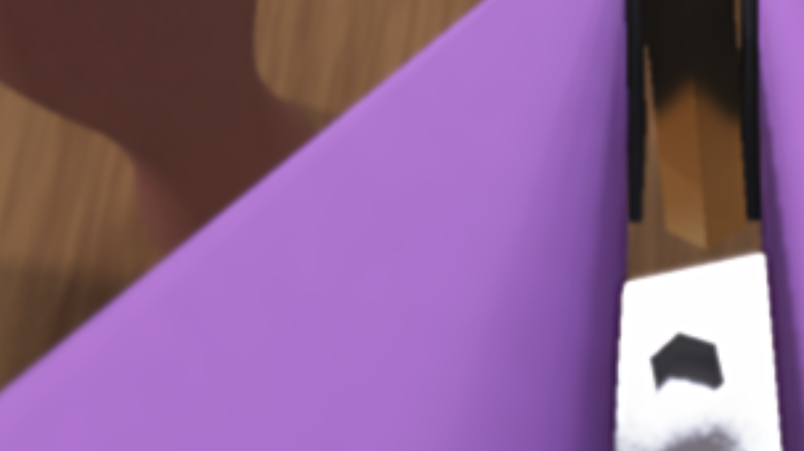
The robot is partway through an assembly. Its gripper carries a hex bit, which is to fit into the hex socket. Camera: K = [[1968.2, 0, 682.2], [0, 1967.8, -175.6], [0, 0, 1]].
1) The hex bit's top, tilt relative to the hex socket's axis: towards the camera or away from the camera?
away
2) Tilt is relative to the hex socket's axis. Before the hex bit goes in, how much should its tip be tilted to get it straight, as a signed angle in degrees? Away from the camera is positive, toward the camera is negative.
+13.2°
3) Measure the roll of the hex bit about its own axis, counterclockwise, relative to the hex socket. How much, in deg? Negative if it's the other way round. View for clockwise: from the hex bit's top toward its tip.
-11.8
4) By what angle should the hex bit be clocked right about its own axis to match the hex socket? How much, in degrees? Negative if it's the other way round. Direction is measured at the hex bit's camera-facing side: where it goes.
11.8
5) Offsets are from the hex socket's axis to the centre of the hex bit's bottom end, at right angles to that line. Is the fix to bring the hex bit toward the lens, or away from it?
Toward the lens, 3.4 mm.
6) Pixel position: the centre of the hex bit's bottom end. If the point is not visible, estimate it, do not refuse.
[706, 212]
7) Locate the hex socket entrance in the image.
[687, 370]
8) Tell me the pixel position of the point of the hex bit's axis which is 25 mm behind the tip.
[692, 31]
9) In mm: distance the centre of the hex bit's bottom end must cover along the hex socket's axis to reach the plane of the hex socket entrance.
Hard to tell from nearly end-on: probably 32 to 54 mm. A side view would help.
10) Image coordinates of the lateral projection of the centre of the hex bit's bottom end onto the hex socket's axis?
[683, 252]
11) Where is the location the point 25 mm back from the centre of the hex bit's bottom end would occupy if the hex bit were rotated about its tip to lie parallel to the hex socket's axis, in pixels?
[706, 98]
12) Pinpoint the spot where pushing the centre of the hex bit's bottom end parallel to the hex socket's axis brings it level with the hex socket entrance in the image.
[706, 336]
